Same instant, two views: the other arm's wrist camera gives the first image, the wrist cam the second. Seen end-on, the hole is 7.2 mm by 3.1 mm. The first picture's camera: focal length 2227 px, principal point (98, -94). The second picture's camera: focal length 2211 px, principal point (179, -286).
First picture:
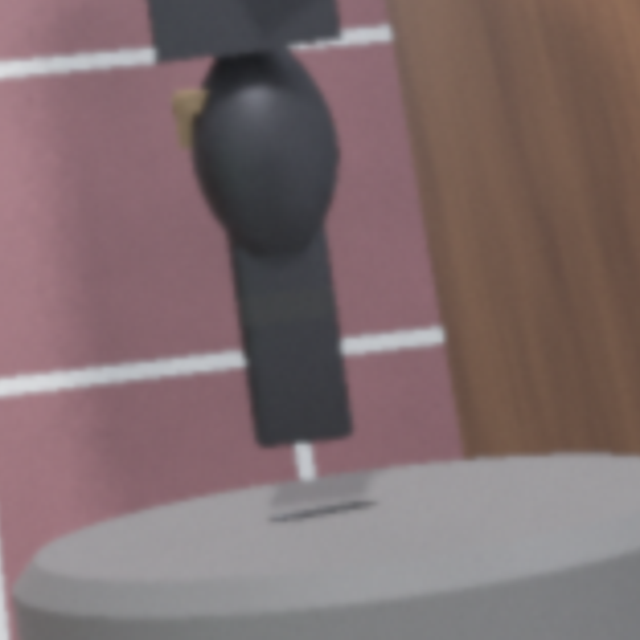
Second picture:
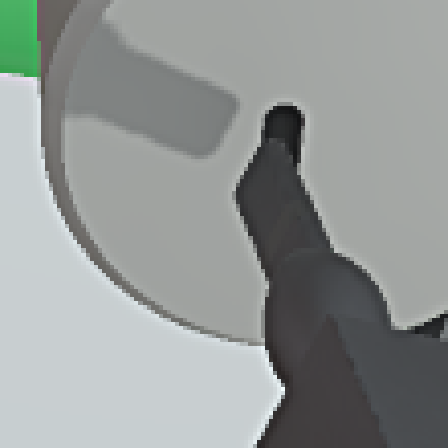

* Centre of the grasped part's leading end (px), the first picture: (304, 439)
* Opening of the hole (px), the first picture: (323, 510)
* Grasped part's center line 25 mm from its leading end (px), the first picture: (253, 72)
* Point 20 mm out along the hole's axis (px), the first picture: (278, 208)
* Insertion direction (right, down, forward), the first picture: [0.14, 0.98, -0.14]
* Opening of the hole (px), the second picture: (281, 143)
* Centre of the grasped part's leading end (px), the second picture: (260, 171)
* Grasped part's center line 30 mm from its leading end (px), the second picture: (368, 429)
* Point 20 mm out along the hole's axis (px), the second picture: (313, 291)
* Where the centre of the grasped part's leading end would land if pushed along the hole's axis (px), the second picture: (254, 141)
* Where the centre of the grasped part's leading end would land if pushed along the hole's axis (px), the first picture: (315, 507)
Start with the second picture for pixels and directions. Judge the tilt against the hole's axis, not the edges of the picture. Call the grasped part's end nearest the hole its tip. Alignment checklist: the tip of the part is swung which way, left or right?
left
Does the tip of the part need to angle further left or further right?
Further right
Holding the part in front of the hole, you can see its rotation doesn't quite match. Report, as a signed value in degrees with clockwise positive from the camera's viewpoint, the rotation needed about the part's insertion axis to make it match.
-20 degrees
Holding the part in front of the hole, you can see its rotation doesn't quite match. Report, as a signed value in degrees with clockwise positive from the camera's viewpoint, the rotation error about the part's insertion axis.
+20 degrees
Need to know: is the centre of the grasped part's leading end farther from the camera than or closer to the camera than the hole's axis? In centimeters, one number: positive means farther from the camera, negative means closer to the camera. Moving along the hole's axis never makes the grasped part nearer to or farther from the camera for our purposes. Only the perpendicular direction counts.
-0.08
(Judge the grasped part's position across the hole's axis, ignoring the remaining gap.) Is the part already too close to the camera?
Yes
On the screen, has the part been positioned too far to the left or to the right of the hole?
It has been positioned too far to the left.
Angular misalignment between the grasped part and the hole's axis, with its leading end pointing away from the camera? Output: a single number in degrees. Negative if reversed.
-4
